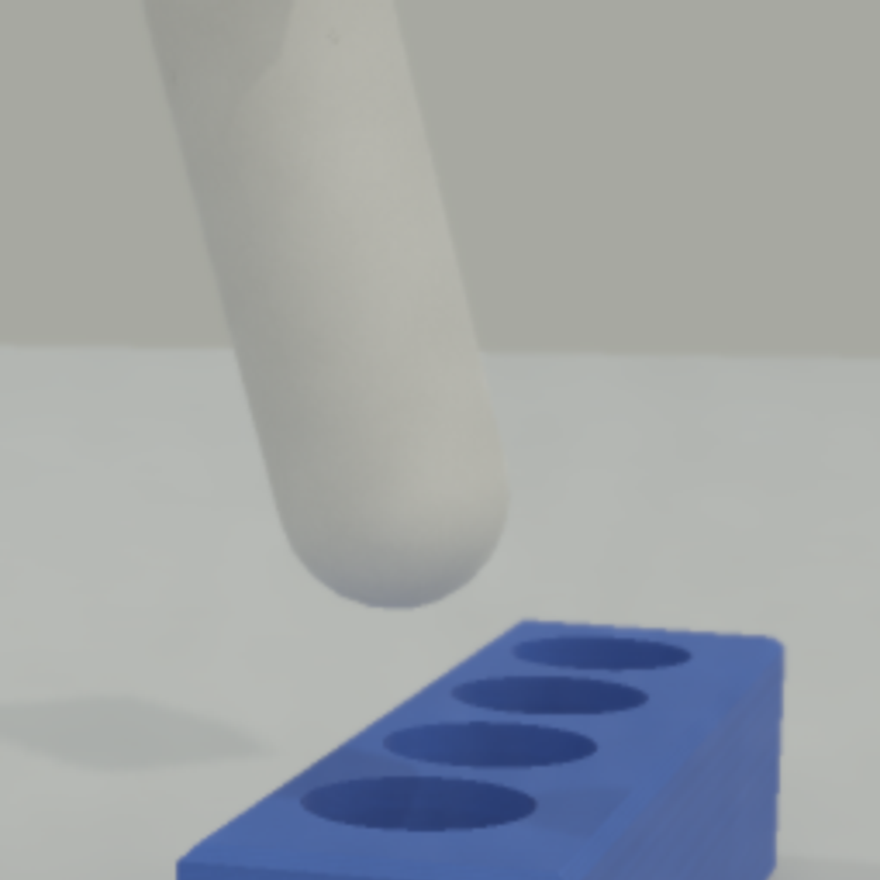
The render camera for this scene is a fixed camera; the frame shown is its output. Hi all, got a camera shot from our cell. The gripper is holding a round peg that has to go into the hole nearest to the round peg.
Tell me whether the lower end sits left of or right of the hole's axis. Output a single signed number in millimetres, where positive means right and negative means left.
-0.1

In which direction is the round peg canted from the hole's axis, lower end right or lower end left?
Right

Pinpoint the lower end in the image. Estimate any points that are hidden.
(422, 602)

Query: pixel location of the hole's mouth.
(419, 802)

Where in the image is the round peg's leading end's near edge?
(421, 606)

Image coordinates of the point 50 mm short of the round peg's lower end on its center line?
(305, 148)

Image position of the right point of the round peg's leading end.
(444, 597)

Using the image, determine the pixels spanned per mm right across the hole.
9.0

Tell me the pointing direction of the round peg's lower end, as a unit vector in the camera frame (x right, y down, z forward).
[0.23, 0.94, 0.25]

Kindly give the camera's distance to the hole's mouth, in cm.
33.0 cm

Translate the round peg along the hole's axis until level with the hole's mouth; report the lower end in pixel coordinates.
(418, 802)

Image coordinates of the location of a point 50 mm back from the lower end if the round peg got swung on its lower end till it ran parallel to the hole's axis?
(429, 136)
